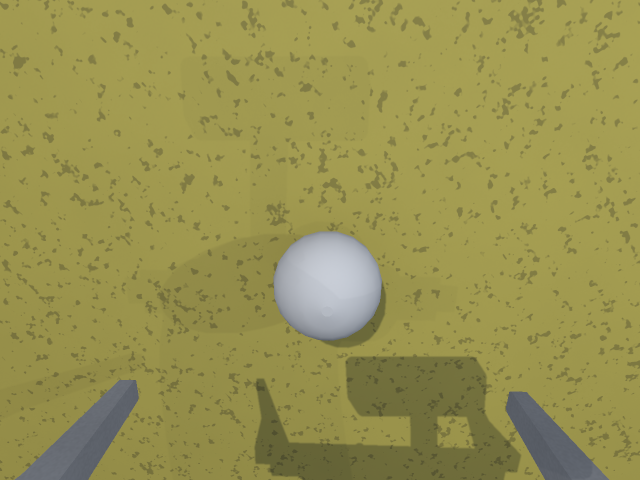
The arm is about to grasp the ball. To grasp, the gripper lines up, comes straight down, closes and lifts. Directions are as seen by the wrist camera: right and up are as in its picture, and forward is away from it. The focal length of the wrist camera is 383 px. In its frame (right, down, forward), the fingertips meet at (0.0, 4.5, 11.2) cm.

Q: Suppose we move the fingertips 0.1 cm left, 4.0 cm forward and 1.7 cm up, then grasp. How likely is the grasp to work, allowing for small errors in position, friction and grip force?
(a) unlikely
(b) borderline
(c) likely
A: a

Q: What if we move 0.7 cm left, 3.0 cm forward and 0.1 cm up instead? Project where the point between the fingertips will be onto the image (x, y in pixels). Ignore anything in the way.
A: (301, 357)

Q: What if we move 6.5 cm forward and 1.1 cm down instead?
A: (320, 361)
